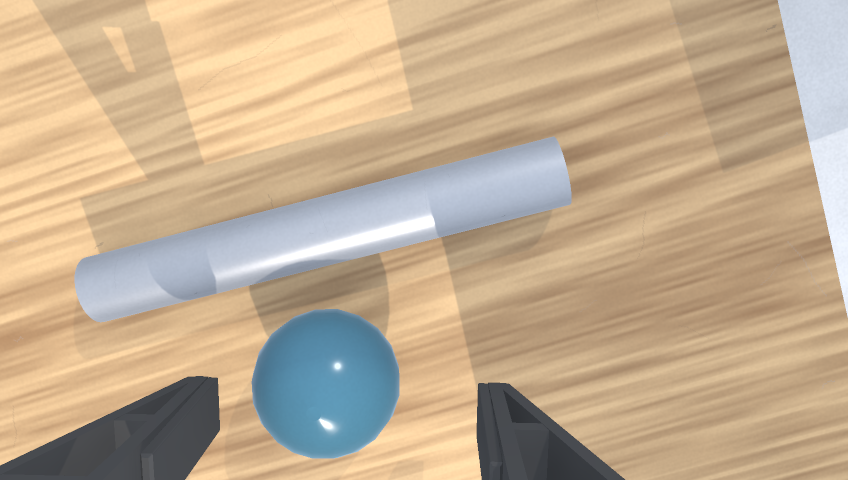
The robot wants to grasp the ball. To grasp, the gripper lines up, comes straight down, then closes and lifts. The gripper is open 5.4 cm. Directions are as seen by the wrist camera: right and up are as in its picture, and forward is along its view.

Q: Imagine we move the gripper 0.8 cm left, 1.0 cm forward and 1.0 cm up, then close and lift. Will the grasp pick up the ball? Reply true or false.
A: true

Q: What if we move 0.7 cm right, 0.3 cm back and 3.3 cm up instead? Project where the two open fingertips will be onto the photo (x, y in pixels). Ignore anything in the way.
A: (251, 249) and (513, 253)
